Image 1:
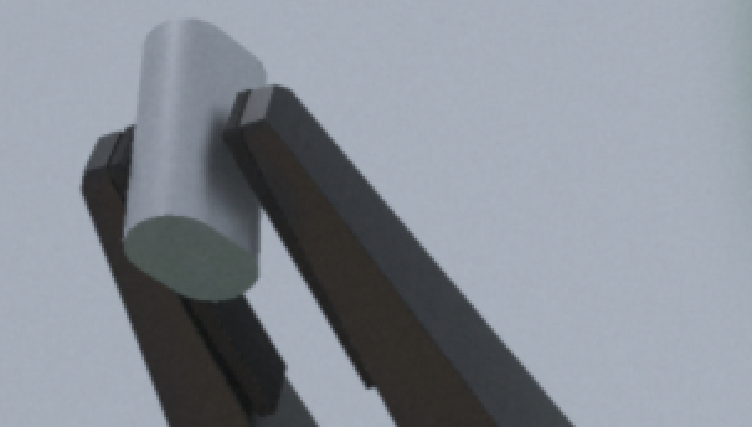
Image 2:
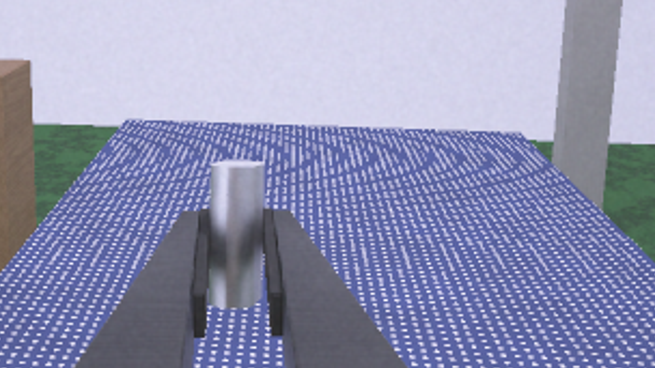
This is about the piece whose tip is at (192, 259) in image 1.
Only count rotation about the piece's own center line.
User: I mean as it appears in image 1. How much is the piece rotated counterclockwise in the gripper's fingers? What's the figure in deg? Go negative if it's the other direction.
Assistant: +16.3
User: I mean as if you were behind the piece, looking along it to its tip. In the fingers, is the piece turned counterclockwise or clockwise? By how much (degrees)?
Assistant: Clockwise, 16.3°
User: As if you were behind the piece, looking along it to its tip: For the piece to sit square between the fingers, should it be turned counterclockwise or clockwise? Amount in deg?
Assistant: Counterclockwise, 16.3°
